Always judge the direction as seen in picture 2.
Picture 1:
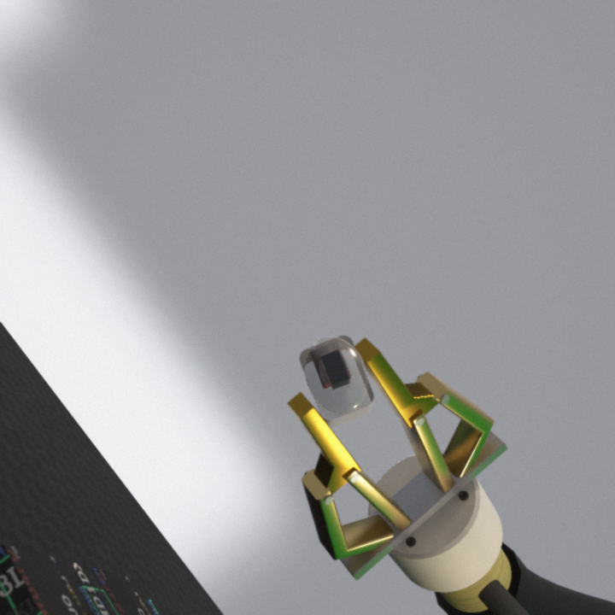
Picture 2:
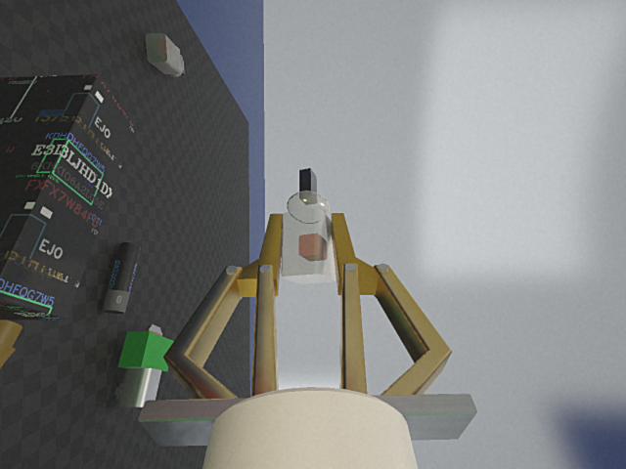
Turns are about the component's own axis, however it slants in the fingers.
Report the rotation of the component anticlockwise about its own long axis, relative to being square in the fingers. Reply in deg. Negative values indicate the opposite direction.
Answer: +18.9
